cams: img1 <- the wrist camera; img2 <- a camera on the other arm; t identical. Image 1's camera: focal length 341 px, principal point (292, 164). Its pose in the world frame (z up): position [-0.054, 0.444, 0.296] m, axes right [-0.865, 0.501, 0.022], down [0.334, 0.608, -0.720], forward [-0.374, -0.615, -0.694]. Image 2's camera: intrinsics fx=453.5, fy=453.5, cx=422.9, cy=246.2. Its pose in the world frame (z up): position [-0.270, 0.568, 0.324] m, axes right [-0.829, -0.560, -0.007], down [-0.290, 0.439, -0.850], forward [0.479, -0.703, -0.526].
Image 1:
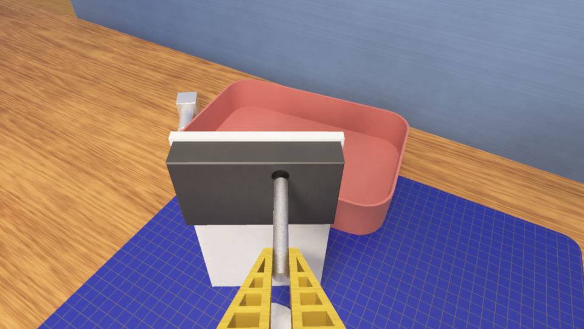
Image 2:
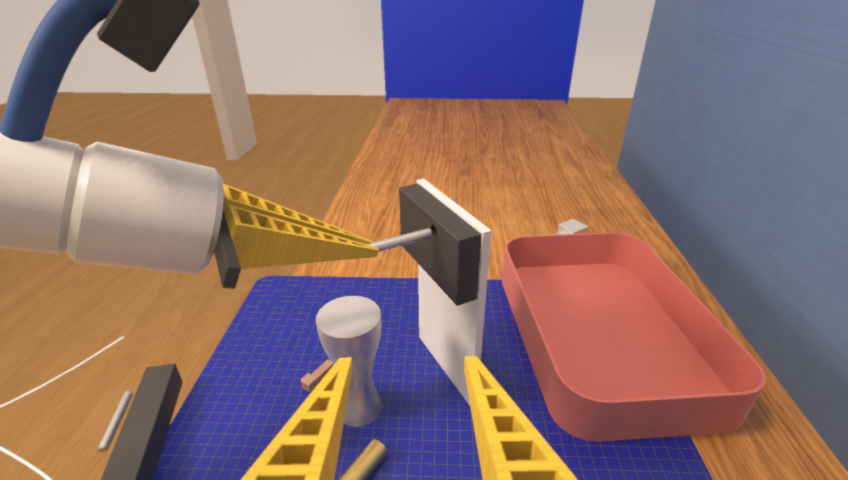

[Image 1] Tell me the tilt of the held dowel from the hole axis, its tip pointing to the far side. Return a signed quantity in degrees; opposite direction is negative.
-0.1

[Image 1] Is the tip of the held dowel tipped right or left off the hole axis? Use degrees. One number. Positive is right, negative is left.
0.2

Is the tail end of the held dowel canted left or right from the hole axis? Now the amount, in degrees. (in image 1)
0.2° left
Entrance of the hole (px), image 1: (280, 176)
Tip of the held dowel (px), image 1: (280, 181)
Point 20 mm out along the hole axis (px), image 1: (280, 205)
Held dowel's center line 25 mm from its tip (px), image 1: (280, 218)
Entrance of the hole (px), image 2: (433, 231)
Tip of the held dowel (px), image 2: (430, 232)
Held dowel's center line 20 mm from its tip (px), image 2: (405, 239)
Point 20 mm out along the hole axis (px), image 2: (408, 237)
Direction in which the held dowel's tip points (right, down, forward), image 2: [0.89, -0.25, 0.38]
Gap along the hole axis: 2.9 mm
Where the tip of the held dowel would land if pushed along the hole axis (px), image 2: (433, 231)
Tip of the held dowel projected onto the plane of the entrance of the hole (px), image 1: (280, 177)
